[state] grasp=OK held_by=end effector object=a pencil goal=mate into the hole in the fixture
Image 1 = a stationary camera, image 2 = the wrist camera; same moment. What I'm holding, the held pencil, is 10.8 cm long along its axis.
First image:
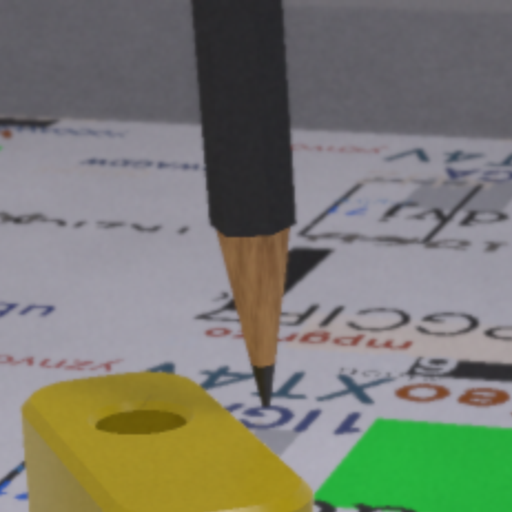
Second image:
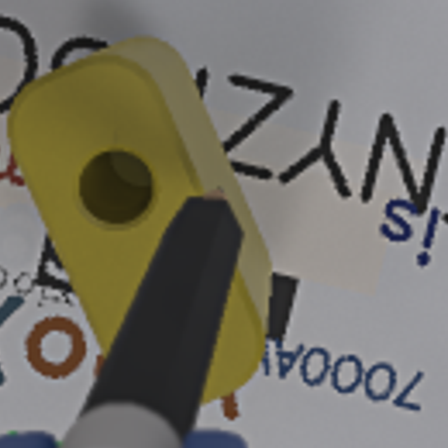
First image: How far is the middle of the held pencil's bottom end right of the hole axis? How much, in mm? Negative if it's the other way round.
15
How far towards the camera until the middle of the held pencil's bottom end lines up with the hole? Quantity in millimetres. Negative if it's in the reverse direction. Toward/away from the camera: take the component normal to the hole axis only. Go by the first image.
-2
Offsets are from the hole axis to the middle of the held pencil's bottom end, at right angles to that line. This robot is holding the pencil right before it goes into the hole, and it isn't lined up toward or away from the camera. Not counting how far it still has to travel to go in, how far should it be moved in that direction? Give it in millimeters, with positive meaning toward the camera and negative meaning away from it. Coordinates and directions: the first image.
-2 mm
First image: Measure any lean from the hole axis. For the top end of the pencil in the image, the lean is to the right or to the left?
left
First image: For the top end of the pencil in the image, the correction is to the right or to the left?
right
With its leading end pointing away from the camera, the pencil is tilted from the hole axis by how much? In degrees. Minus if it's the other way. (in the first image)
4.0
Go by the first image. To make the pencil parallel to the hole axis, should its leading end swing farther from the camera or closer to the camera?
closer
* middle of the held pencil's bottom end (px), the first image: (266,405)
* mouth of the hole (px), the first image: (140,417)
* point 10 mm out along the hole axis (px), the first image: (135,338)
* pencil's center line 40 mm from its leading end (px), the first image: (242,78)
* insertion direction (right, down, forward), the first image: [0.00, 0.91, 0.42]
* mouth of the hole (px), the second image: (115,188)
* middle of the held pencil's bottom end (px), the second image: (219,191)
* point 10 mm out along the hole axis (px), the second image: (106,198)
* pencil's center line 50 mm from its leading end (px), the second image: (183,291)
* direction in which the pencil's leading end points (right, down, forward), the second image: [-0.02, -0.16, 0.99]
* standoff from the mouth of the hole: 2 mm
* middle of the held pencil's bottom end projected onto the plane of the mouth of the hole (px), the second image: (220,189)
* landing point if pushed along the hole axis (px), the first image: (266,417)
